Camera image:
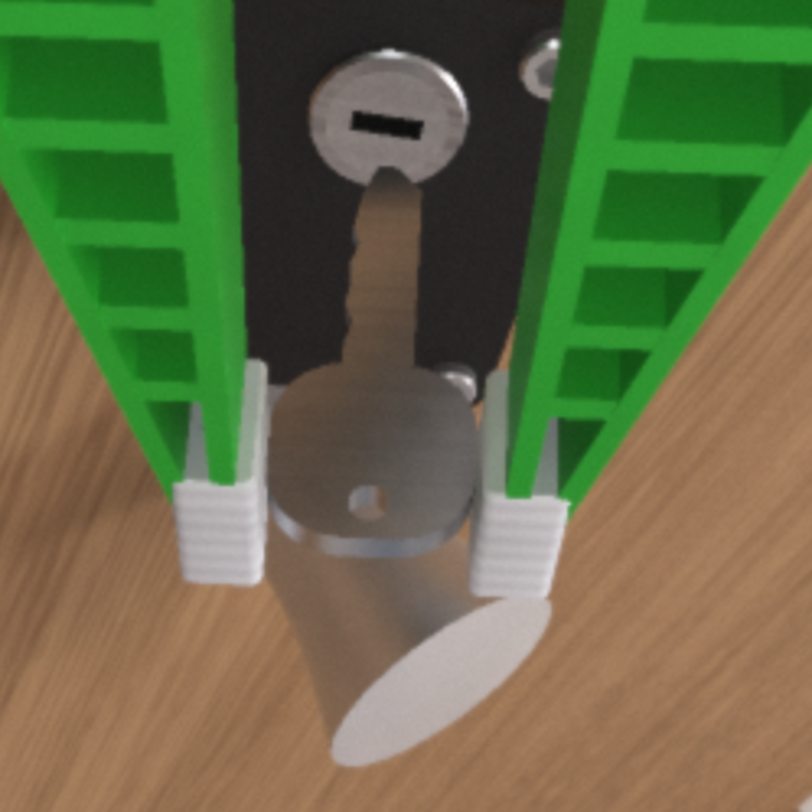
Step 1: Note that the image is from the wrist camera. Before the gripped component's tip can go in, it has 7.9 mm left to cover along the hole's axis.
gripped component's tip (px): [387, 174]
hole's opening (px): [386, 125]
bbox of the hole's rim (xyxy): [349, 110, 424, 140]
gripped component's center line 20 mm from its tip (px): [379, 327]
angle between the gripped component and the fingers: 90°
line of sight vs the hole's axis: 42°
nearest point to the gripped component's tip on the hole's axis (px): [383, 182]
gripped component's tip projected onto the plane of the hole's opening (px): [391, 117]
